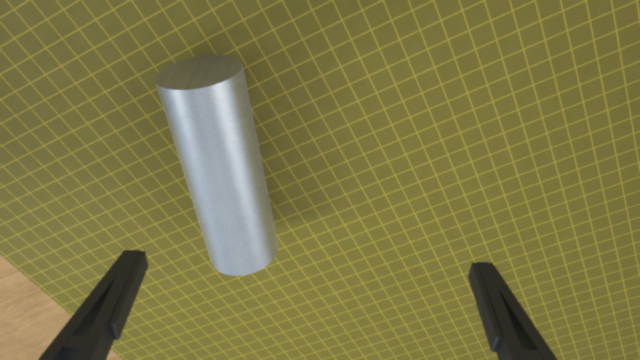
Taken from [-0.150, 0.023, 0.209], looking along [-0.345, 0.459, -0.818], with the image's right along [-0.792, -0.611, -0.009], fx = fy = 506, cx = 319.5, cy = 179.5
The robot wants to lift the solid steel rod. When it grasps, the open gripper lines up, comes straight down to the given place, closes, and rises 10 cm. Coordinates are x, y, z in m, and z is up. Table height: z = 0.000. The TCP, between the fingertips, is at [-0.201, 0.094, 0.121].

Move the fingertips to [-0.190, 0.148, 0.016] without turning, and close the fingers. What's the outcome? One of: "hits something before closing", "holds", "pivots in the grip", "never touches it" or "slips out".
holds

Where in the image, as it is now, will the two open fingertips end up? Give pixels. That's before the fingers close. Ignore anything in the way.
[137, 154] and [309, 160]

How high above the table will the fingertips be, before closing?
0.016 m

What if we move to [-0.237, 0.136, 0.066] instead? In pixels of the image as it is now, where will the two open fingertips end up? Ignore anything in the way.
[223, 263] and [421, 269]

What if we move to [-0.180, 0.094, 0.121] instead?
[63, 218] and [405, 230]
